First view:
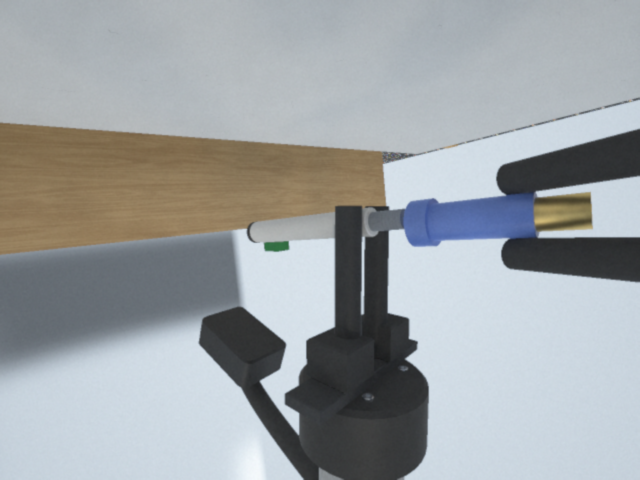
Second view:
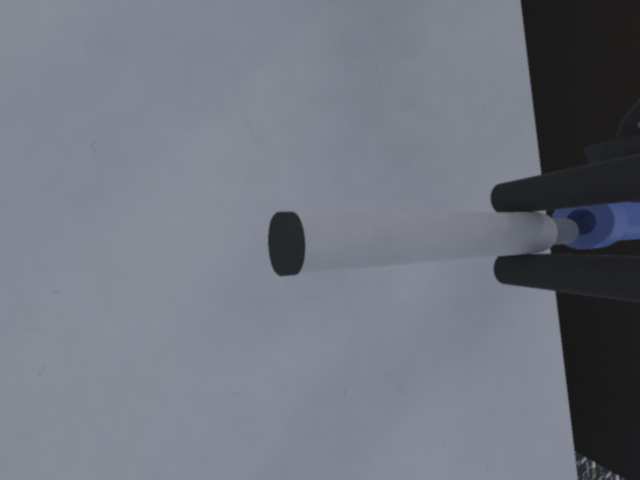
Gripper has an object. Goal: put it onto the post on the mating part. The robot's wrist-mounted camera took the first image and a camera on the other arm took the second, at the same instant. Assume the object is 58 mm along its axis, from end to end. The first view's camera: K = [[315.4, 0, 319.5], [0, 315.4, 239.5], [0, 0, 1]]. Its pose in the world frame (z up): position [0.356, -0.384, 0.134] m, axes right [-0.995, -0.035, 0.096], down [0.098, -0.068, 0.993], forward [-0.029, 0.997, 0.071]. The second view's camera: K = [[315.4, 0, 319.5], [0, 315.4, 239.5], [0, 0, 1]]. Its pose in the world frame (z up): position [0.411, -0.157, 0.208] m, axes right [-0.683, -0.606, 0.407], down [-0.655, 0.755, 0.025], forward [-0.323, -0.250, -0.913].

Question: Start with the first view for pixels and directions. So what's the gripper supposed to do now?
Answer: Move the object 2.5 mm up in the image and 3.1 mm away from the camera. Then slide it straight on.
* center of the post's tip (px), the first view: (404, 218)
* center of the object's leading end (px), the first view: (413, 223)
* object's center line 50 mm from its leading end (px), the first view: (558, 213)
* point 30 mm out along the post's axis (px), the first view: (476, 212)
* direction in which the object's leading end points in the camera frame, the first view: [-0.75, 0.04, 0.66]
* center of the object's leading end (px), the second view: (580, 222)
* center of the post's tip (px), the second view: (564, 231)
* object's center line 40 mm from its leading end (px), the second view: (633, 220)
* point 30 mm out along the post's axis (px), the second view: (606, 229)
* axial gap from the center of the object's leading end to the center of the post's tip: 5.6 mm
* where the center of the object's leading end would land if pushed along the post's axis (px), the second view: (571, 222)
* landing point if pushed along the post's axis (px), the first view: (402, 224)
